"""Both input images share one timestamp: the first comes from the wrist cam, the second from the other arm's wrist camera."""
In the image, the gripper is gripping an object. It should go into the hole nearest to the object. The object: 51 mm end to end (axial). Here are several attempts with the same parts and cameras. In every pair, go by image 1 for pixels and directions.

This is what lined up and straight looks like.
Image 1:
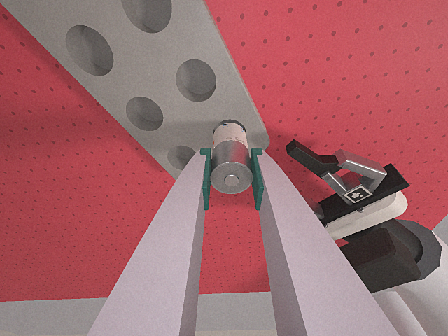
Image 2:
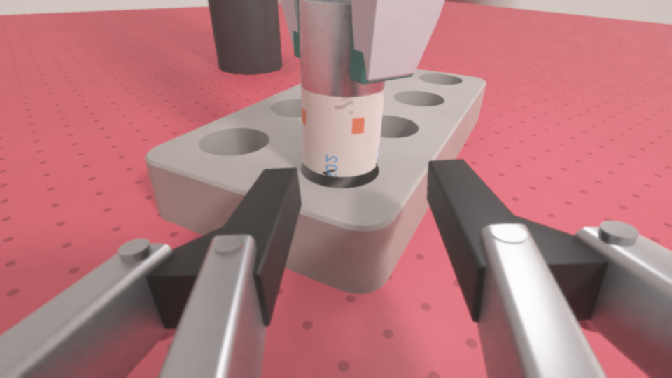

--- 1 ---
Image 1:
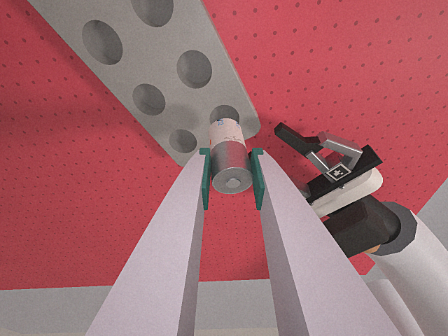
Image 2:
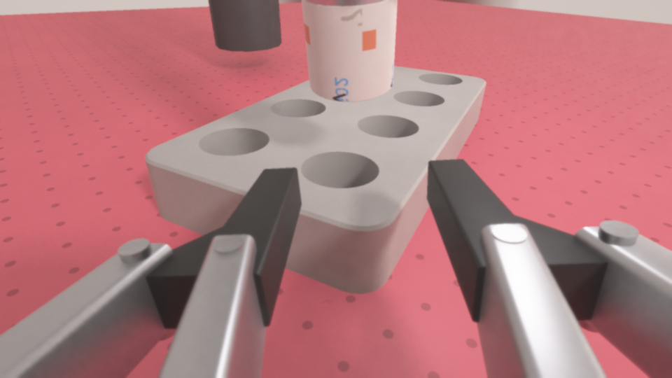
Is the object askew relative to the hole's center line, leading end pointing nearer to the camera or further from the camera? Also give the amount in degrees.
Nearer, 8.6°
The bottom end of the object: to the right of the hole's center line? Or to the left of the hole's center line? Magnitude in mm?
Right, 0.2 mm
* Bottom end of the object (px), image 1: (224, 132)

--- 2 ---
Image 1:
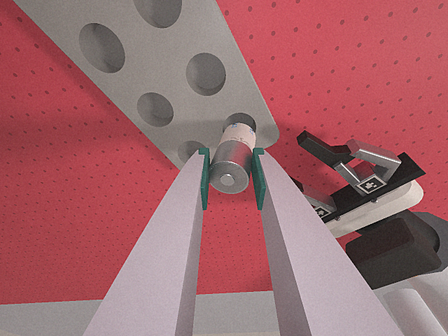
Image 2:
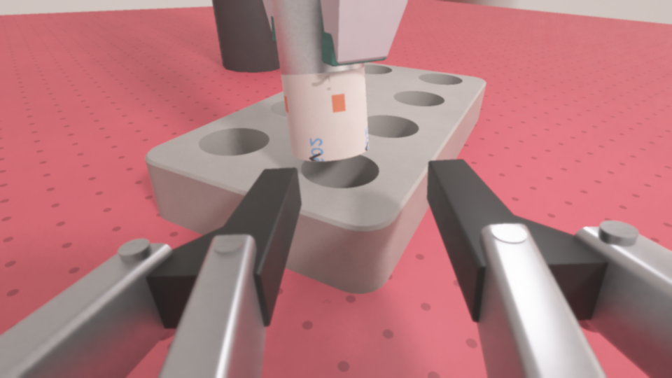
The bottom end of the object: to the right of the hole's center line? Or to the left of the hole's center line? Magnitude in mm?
Left, 0.9 mm
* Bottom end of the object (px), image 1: (239, 137)

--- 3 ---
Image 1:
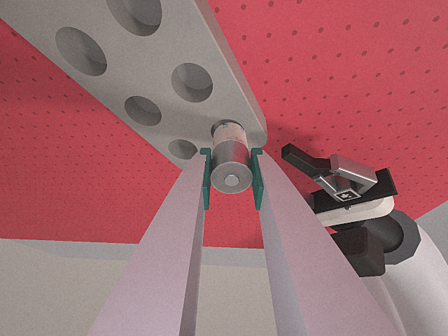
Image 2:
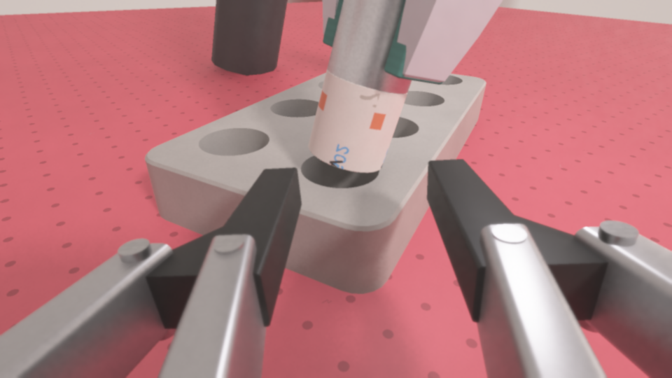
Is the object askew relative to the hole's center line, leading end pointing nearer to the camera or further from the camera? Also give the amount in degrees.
Further, 13.7°
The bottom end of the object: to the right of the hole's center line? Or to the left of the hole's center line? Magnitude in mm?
Right, 2.2 mm
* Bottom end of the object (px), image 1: (229, 137)

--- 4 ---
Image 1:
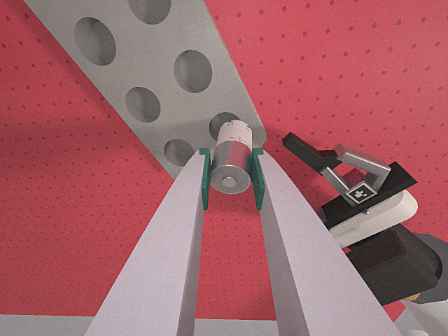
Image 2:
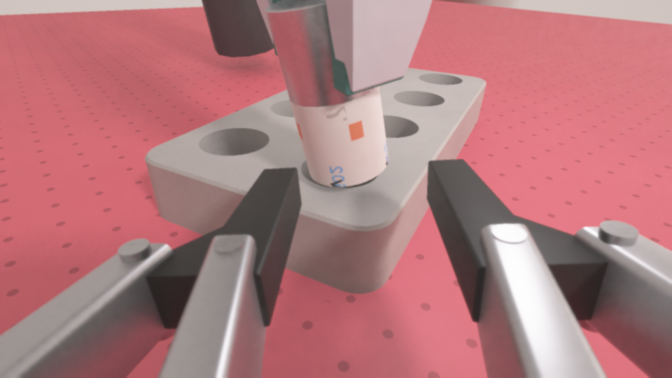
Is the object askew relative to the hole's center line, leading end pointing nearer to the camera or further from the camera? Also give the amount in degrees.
Nearer, 12.2°
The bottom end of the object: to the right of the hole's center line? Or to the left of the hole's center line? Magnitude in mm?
Right, 8.1 mm
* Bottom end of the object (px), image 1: (235, 134)
